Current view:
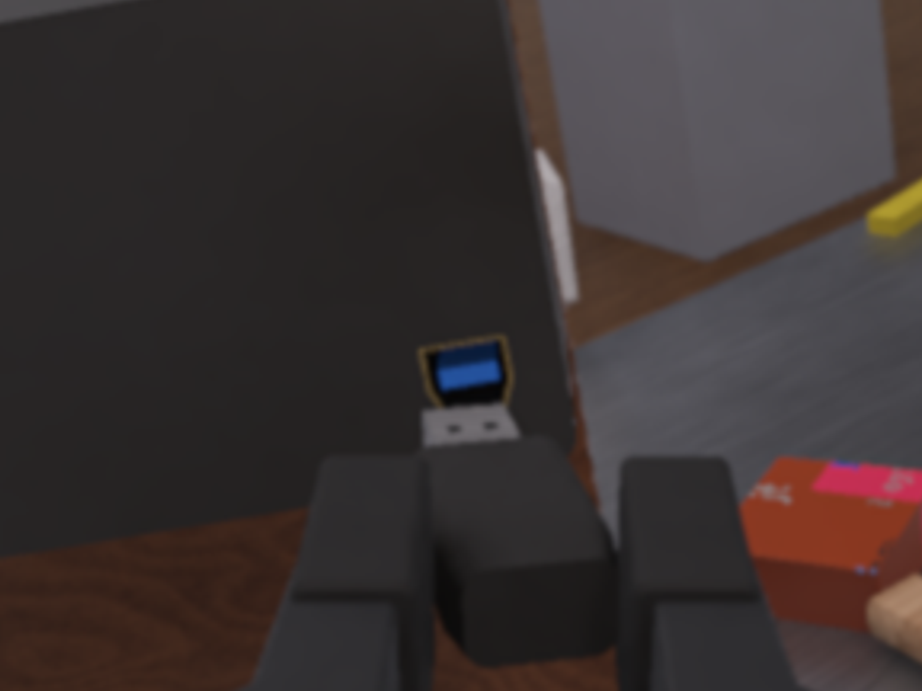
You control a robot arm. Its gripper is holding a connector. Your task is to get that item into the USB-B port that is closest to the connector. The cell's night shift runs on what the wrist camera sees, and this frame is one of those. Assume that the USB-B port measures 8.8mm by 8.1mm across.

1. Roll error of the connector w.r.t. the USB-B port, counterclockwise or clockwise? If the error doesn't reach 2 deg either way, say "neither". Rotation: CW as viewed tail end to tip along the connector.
Clockwise
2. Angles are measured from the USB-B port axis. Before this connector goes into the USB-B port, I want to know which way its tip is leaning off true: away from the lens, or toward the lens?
Away from the lens
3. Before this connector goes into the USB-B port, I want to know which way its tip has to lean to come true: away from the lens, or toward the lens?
Toward the lens
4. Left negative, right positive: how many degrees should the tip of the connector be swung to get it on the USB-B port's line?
10°
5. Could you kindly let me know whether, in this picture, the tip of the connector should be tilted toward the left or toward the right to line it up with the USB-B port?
The tip should be tilted toward the right.
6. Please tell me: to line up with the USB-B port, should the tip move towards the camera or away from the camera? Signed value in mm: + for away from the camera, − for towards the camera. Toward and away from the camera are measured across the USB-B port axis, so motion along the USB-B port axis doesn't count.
1.4
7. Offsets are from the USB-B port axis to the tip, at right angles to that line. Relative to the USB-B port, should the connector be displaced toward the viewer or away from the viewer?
Away from the viewer
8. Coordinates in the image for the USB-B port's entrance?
x=468, y=378
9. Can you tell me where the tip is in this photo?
x=463, y=441
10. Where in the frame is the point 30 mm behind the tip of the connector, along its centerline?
x=524, y=573
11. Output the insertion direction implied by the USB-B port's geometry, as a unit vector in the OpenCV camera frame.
[-0.02, -0.40, 0.92]
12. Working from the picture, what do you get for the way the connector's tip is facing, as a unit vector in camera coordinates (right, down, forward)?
[-0.20, -0.31, 0.93]
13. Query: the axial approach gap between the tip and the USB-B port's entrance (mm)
18.1 mm
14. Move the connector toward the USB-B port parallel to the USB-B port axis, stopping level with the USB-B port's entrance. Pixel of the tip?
x=465, y=366
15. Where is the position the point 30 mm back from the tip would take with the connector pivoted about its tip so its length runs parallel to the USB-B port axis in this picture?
x=458, y=605
